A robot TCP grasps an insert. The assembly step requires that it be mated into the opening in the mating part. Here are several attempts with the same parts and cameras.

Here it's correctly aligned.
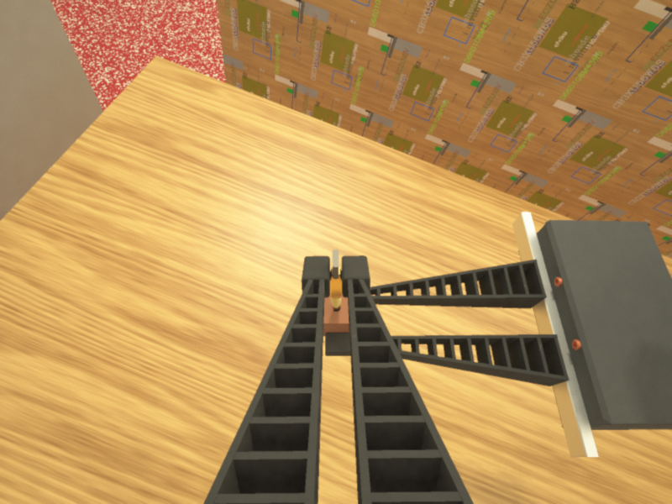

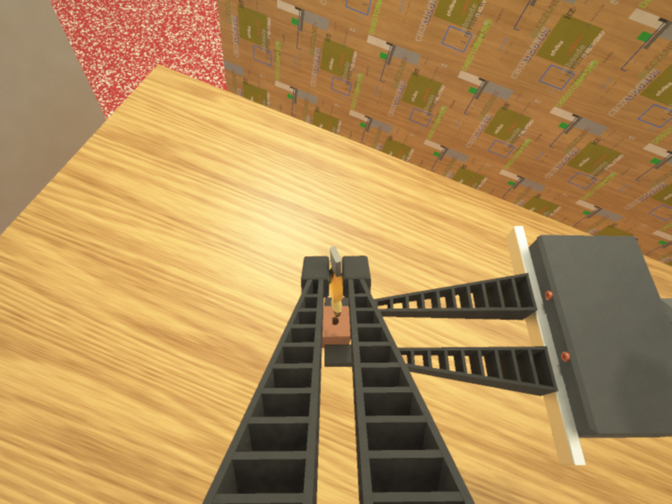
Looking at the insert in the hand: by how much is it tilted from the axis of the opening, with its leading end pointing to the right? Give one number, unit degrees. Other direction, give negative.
0
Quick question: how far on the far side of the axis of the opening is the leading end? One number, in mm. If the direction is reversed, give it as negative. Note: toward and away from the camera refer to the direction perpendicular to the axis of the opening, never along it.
-0.1
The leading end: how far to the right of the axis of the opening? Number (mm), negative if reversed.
1.1
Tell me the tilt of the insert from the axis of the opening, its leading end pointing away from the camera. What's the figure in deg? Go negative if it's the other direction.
-5
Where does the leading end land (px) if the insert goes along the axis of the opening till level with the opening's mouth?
[336, 321]
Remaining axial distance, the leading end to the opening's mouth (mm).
11.8 mm

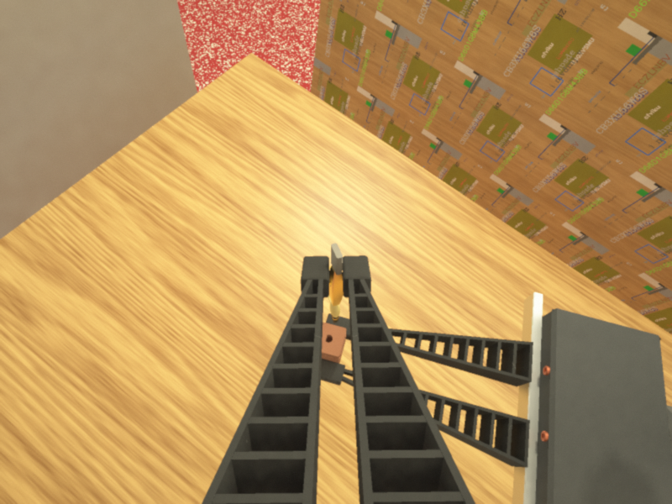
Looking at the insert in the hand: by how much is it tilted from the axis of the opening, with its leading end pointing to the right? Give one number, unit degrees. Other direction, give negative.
-2
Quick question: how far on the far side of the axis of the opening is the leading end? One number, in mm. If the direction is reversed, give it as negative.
1.2
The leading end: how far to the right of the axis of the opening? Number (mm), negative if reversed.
3.5
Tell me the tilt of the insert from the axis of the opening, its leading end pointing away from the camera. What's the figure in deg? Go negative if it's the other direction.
-10
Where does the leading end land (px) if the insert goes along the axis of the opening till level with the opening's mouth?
[334, 336]
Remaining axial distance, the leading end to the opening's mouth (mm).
28.8 mm

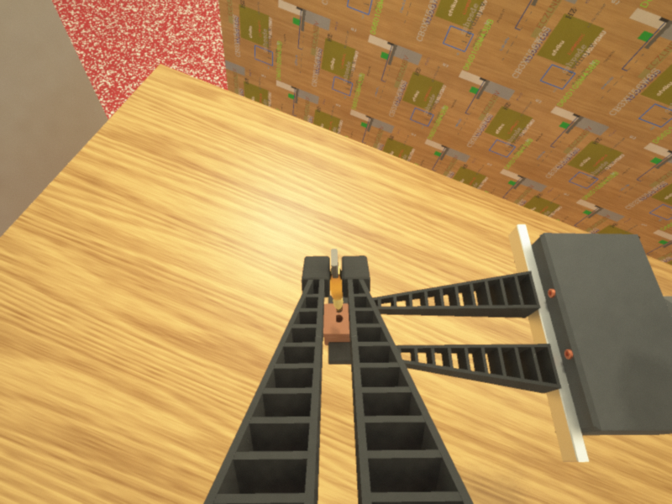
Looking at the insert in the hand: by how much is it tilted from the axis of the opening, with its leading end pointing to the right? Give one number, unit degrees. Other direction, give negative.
2
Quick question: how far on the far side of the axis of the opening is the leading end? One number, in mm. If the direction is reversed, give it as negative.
1.0
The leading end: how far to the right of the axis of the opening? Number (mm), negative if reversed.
0.0
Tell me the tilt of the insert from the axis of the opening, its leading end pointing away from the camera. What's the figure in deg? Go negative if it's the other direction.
-1
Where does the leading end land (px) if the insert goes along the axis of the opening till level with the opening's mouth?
[338, 316]
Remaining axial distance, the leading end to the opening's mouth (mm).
11.5 mm

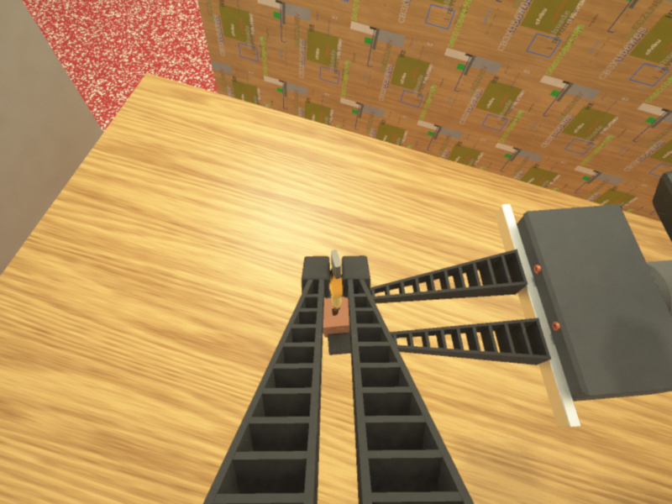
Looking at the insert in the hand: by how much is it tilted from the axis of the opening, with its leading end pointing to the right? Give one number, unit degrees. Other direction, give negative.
-4
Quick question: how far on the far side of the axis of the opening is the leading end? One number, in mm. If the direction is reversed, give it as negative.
-4.6
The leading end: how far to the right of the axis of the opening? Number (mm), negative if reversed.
1.5
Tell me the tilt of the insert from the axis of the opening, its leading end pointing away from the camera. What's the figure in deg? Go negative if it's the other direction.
-1
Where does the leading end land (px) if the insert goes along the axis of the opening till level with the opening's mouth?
[338, 319]
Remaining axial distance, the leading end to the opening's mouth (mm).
21.0 mm

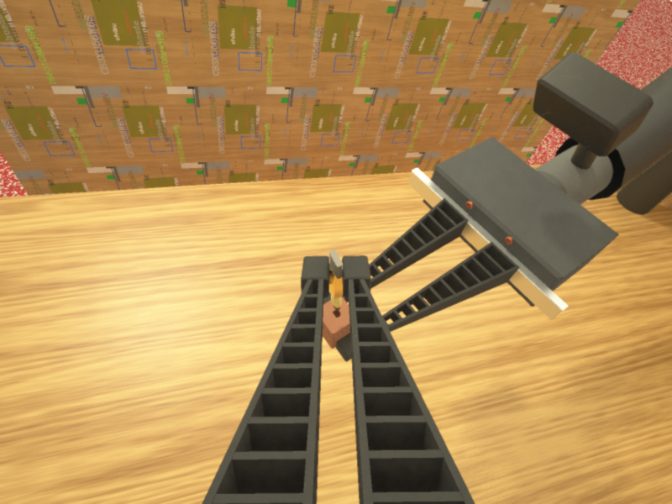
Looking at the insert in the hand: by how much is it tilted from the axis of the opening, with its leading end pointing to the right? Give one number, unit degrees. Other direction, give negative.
1
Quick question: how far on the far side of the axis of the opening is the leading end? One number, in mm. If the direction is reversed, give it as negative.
-1.5
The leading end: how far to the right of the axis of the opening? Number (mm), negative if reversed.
-0.3
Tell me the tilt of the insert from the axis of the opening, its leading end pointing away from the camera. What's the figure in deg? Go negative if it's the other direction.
5
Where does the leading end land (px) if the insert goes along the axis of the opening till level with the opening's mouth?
[335, 316]
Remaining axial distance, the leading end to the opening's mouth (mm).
11.0 mm

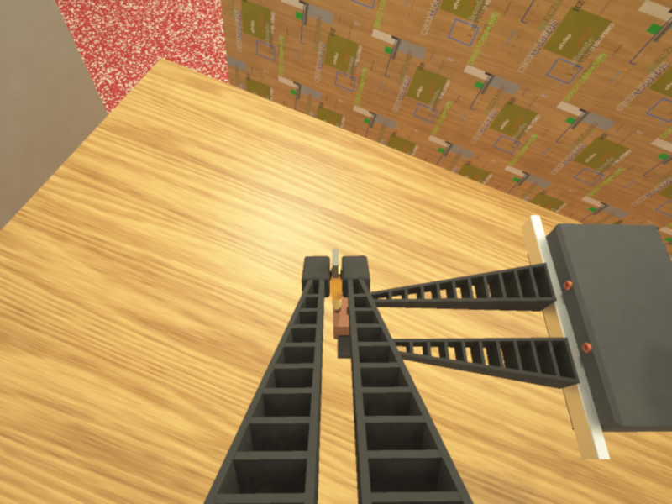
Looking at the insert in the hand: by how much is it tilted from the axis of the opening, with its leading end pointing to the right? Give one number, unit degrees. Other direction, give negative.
1
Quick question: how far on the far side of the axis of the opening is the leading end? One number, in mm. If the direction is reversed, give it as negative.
-0.6
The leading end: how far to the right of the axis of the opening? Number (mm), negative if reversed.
-6.1
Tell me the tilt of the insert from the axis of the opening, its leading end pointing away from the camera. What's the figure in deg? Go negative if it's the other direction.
-2
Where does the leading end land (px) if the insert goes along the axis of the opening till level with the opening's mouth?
[336, 311]
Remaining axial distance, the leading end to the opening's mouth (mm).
2.8 mm

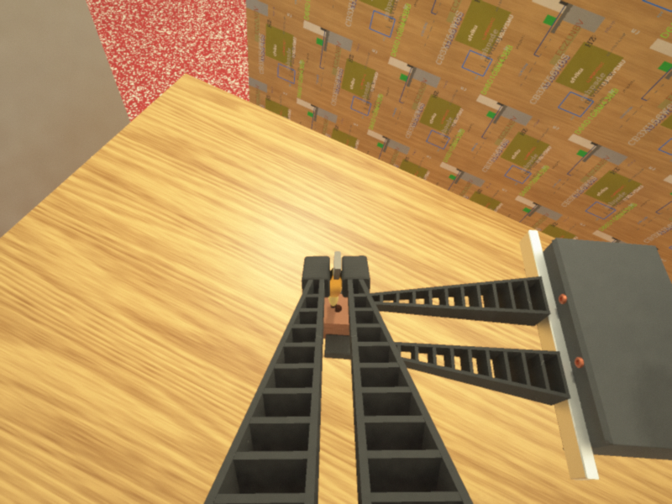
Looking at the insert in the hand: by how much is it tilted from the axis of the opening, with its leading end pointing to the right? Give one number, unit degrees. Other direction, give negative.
-2
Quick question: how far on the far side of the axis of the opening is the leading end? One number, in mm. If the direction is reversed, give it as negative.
1.3
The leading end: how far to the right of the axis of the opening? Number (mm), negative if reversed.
-2.5
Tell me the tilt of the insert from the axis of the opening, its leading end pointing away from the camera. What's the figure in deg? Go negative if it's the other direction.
6
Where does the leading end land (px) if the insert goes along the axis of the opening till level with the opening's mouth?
[332, 306]
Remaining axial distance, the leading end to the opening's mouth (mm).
2.0 mm
